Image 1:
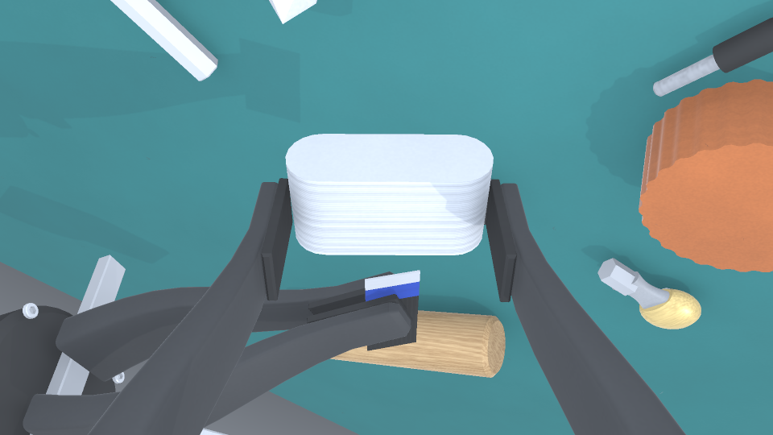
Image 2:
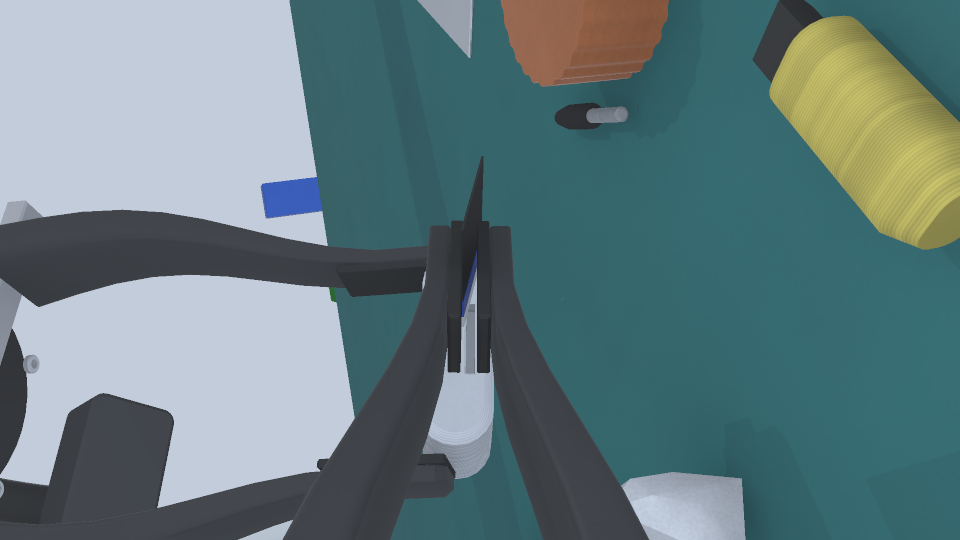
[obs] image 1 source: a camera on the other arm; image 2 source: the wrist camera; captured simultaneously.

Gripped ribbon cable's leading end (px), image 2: (471, 292)
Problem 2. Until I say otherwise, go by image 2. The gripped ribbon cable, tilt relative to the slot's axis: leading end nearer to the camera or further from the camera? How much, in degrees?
0°
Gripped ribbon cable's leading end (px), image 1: (392, 275)
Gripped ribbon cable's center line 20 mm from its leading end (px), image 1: (392, 321)
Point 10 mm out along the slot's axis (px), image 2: (470, 315)
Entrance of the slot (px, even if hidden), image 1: (390, 227)
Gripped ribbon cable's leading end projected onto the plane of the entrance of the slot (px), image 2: (470, 334)
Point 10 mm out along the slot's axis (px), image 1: (390, 254)
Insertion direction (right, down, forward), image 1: [0.00, -0.70, -0.72]
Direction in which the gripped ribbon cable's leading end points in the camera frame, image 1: [0.00, -0.70, -0.72]
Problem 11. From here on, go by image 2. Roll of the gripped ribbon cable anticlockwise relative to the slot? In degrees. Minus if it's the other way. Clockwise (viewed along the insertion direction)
-12
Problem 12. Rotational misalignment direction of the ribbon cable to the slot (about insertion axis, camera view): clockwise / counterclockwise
clockwise
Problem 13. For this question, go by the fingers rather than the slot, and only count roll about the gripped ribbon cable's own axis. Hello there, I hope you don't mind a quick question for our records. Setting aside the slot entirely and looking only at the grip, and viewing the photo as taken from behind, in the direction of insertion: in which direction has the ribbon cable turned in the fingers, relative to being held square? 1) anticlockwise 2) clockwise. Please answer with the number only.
2
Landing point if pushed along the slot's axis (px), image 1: (393, 227)
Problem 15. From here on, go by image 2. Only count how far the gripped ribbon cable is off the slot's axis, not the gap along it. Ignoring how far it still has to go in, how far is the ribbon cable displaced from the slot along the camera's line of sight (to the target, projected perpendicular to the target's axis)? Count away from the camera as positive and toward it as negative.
+0.6 mm
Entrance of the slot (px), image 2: (470, 337)
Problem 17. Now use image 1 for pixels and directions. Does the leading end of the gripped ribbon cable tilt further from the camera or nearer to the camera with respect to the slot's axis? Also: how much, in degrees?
0°
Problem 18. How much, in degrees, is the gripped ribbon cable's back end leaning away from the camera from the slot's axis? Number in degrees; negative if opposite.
0
